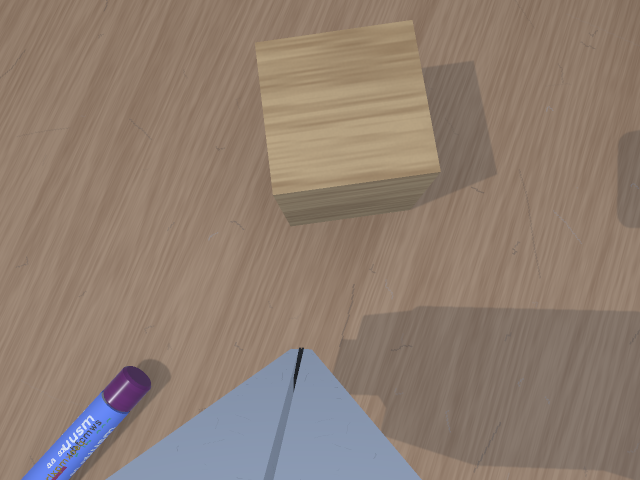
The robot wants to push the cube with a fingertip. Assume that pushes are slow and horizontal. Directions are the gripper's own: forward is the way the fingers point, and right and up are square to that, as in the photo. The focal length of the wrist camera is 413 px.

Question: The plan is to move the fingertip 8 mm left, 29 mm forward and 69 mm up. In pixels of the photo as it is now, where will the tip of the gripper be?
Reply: (284, 142)

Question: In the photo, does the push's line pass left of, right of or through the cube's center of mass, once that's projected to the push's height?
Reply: Left of it

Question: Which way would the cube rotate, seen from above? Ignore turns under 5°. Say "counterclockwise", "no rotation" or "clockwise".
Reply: clockwise
